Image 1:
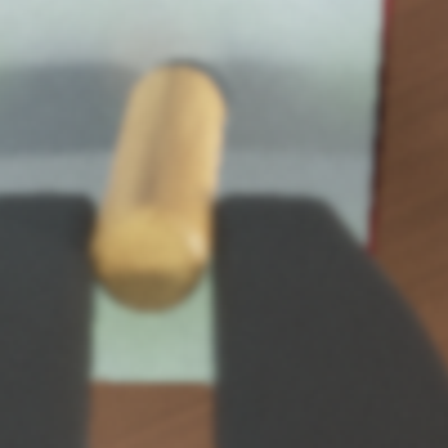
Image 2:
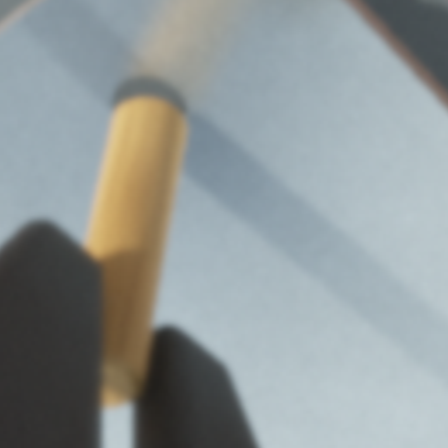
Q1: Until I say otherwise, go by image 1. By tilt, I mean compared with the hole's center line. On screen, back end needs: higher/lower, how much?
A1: Higher, 5°
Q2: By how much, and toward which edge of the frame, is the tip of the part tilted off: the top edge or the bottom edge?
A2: 5° toward the top edge
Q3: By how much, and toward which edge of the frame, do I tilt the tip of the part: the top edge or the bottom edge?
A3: 5° toward the bottom edge
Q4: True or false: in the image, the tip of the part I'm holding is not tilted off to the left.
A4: True
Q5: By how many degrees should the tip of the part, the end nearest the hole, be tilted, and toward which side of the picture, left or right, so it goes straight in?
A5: 3° to the left
